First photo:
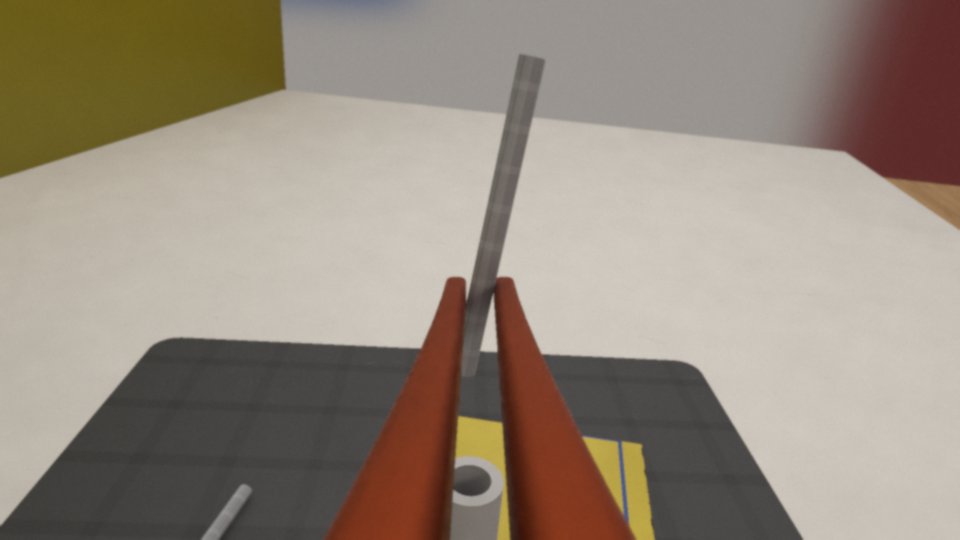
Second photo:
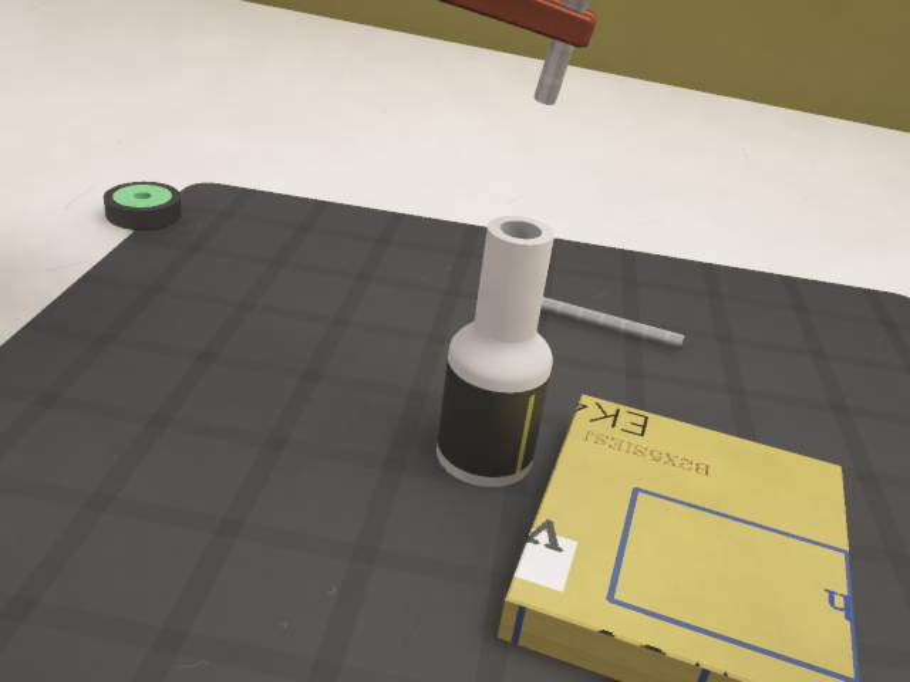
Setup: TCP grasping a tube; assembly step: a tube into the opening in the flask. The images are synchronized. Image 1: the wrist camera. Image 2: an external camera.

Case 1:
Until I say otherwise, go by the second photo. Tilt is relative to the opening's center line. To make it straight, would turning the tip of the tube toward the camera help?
Yes
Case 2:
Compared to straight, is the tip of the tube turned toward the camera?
No
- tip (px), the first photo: [463, 371]
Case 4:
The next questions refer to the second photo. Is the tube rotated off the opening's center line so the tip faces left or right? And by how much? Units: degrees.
left, 8°
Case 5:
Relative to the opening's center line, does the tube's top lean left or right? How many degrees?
right, 8°
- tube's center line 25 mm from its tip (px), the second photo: [575, 3]
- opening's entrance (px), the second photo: [520, 229]
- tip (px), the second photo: [544, 99]
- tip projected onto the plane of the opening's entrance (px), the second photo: [524, 224]
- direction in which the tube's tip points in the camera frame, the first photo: [-0.20, 0.94, 0.28]
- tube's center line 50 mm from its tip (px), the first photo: [506, 173]
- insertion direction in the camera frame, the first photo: [-0.07, 0.90, 0.43]
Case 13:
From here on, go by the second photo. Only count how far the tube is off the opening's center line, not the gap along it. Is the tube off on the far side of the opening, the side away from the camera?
Yes
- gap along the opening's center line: 35.0 mm
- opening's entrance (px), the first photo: [470, 480]
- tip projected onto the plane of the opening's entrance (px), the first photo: [455, 478]
